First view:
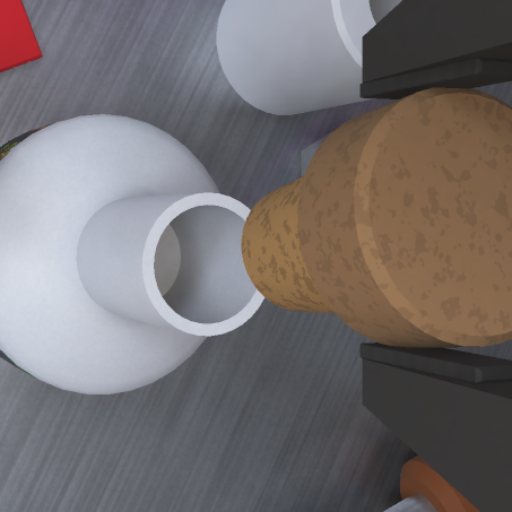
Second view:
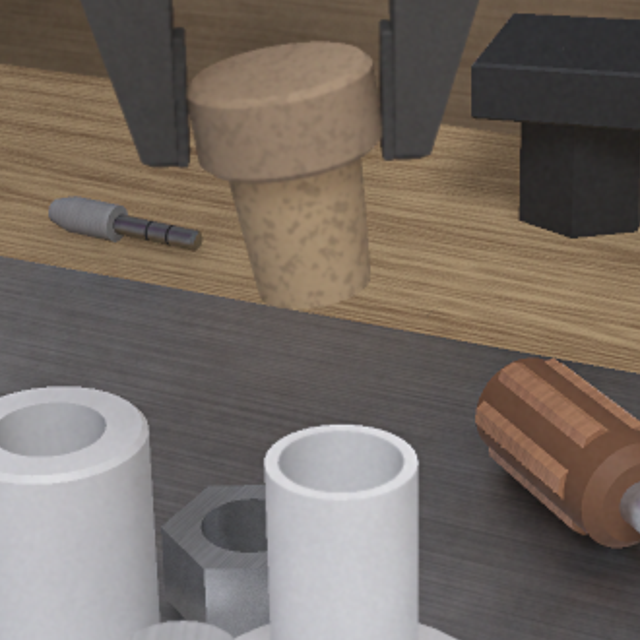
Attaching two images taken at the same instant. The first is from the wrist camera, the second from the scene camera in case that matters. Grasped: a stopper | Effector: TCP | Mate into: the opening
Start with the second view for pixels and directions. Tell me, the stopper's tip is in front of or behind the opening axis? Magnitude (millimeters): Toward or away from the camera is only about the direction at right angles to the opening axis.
2.0 mm in front
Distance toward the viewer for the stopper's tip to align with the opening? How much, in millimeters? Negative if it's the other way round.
-2.0
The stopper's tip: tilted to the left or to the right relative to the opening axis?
Right
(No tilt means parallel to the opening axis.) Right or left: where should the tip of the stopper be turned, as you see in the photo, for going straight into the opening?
left
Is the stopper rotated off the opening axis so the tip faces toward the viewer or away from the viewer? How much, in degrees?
0°
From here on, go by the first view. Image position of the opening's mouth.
(208, 264)
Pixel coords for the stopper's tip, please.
(297, 248)
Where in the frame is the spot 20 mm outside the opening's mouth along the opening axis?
(271, 270)
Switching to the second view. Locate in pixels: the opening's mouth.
(340, 460)
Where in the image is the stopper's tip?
(314, 284)
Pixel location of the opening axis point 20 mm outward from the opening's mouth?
(338, 341)
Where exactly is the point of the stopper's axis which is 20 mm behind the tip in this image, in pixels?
(292, 156)
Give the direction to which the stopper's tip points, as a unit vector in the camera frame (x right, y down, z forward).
[0.18, 0.93, 0.32]
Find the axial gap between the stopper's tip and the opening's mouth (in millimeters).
30.1
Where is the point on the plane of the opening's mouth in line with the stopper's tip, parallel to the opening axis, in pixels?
(319, 467)
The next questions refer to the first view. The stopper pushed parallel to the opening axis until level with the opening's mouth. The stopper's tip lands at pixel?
(198, 243)
